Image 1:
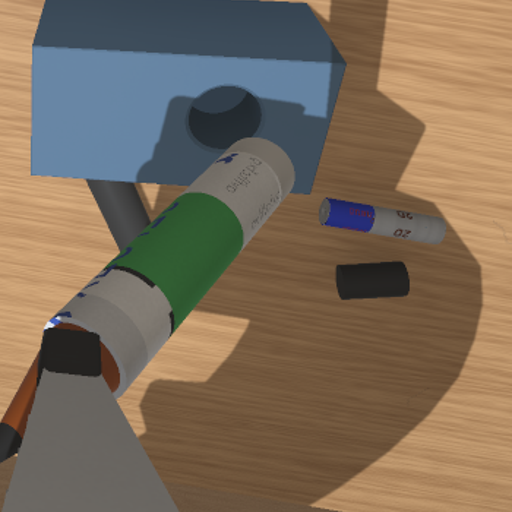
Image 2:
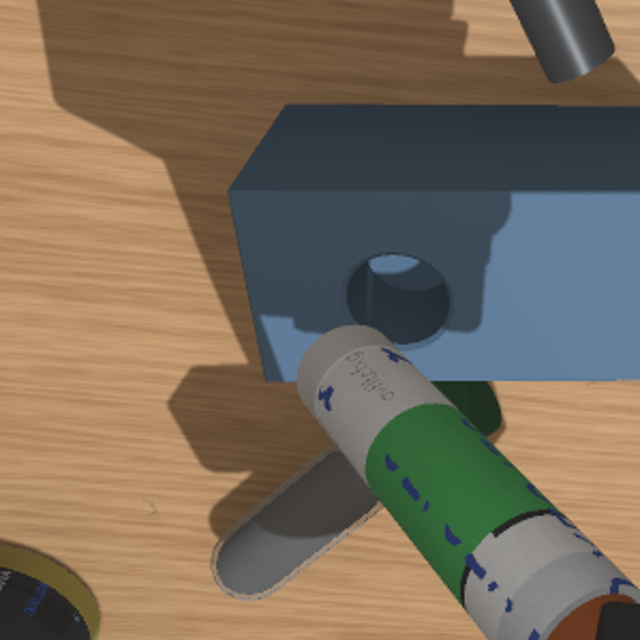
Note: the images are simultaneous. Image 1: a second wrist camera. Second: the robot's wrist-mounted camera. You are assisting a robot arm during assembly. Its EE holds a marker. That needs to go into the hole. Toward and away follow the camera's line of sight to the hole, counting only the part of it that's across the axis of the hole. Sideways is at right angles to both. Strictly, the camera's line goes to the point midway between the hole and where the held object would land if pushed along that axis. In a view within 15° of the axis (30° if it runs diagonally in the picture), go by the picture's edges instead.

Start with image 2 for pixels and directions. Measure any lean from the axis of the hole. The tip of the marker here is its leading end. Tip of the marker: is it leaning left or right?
Left.
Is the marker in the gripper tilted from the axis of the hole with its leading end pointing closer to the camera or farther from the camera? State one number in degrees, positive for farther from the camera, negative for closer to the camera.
14
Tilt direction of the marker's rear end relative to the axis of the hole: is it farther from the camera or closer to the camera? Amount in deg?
14° closer
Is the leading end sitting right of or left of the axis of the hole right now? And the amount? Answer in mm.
5.8 mm left
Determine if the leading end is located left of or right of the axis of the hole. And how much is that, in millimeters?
5.8 mm left
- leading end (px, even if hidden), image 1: [260, 168]
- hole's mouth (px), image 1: [225, 120]
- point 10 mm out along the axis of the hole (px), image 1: [229, 137]
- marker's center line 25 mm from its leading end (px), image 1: [216, 216]
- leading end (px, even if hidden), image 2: [345, 369]
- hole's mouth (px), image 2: [397, 303]
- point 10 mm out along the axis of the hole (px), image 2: [390, 329]
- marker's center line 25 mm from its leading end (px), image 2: [405, 437]
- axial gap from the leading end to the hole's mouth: 24.5 mm
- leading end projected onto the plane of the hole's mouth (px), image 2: [366, 301]
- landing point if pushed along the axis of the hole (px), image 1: [246, 122]
